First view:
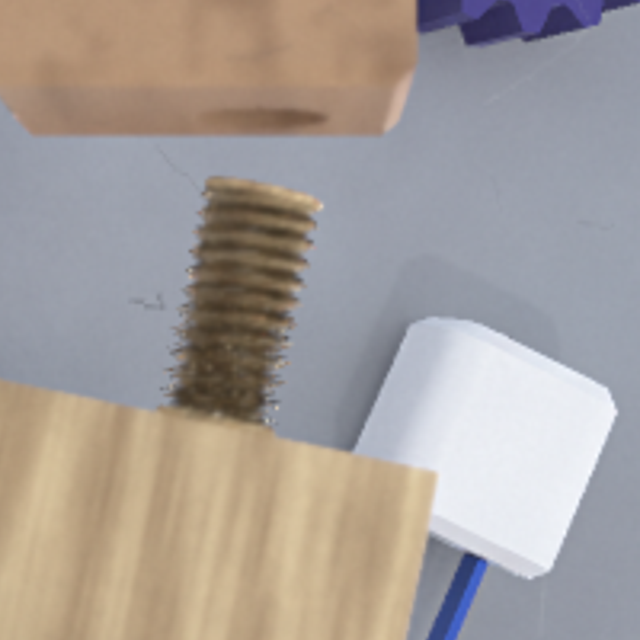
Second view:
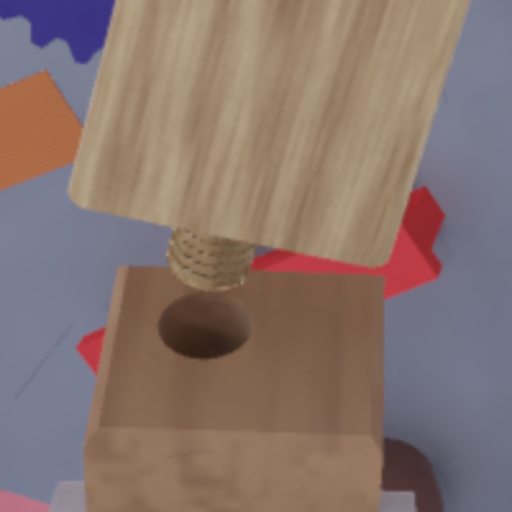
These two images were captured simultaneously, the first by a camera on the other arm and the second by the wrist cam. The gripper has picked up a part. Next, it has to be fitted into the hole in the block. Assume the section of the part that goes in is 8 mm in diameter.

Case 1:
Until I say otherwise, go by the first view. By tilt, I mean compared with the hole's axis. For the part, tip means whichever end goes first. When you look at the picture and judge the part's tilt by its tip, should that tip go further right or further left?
The tip should go further left.
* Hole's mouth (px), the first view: (260, 118)
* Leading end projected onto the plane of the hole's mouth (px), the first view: (263, 127)
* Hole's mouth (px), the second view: (205, 324)
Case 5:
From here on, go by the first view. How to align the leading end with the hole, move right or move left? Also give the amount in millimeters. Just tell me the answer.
0.2 mm left
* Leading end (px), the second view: (207, 262)
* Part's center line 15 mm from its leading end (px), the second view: (243, 138)
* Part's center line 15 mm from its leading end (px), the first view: (215, 421)
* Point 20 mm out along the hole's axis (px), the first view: (260, 441)
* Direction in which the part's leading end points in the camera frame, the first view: [0.20, -0.96, 0.21]
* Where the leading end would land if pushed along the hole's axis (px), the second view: (207, 295)
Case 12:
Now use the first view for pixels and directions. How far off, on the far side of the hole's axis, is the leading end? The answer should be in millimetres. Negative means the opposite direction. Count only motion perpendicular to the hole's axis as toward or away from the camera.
3.9
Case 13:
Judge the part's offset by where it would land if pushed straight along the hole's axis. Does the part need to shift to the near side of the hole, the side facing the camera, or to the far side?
near
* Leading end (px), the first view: (263, 189)
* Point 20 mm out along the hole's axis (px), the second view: (206, 153)
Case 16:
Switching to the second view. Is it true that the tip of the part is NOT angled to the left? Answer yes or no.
no
